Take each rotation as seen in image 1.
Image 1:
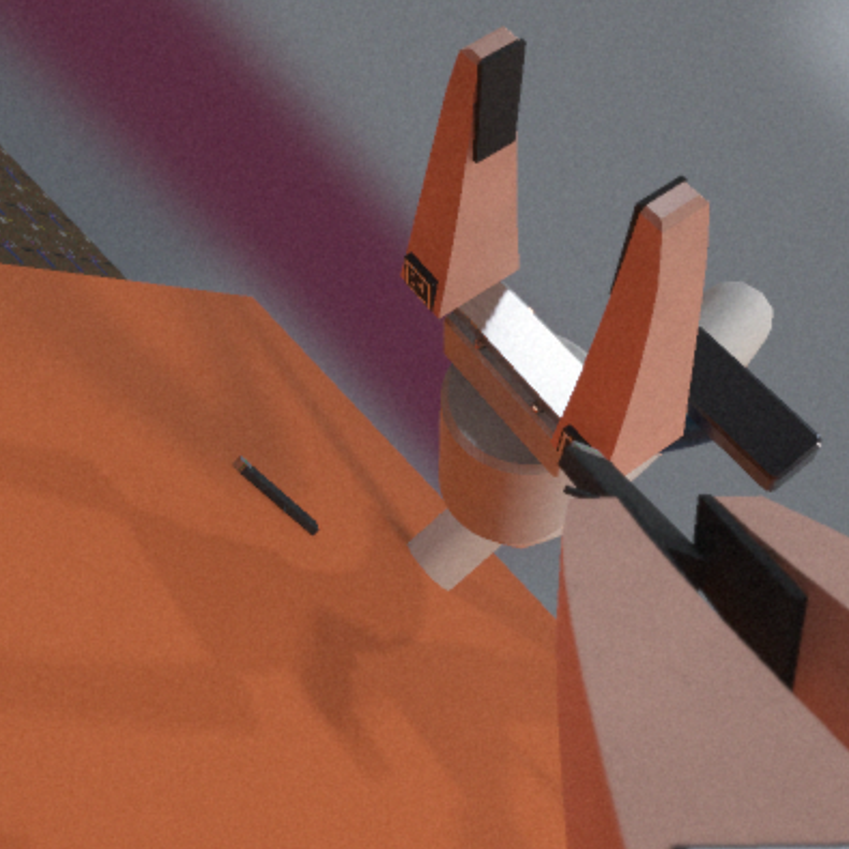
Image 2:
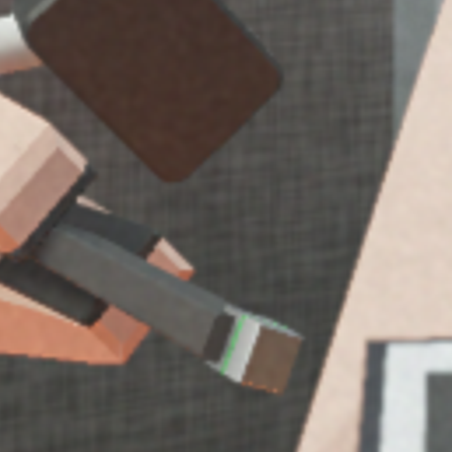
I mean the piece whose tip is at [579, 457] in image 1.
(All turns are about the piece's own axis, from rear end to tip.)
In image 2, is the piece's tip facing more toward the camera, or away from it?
toward
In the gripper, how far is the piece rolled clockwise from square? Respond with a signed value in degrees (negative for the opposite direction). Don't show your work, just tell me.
22
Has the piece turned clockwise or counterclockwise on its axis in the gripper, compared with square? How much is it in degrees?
clockwise, 22°
